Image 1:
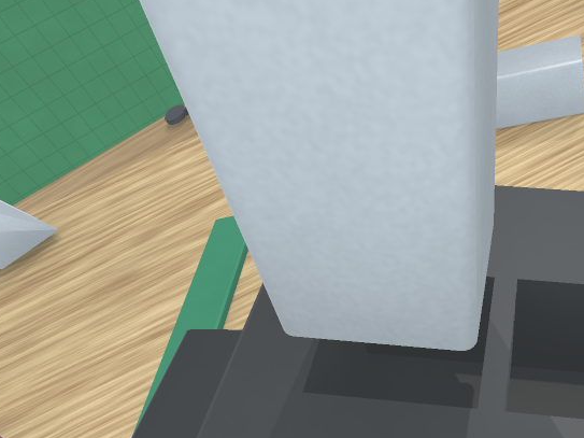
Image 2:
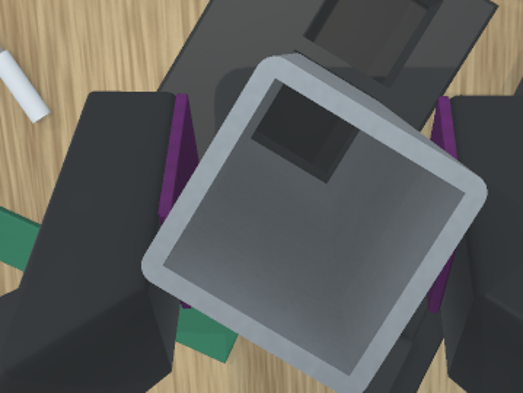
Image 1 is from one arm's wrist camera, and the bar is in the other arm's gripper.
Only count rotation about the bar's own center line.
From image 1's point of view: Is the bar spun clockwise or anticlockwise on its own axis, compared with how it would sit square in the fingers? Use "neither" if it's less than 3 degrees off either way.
Clockwise

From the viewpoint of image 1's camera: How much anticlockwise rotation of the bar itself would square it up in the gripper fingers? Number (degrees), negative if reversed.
31

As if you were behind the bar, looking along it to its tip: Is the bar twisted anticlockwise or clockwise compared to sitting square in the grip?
Clockwise

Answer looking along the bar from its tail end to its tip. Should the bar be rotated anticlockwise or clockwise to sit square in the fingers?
Anticlockwise
